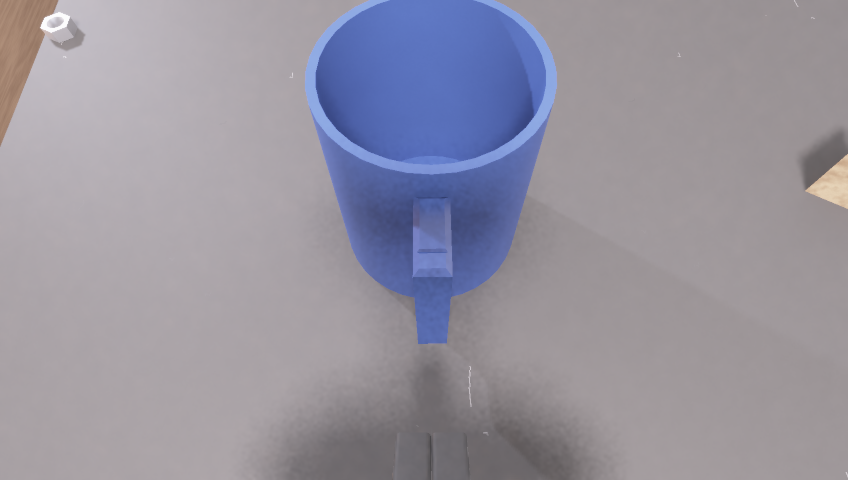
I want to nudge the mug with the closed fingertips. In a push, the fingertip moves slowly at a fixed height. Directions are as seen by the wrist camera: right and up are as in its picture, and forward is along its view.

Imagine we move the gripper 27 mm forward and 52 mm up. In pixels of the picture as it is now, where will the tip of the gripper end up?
[430, 259]

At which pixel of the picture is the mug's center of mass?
[430, 183]

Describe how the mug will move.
It slides along with almost no turn.

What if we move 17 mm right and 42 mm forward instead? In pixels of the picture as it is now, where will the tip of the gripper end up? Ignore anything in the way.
[476, 403]
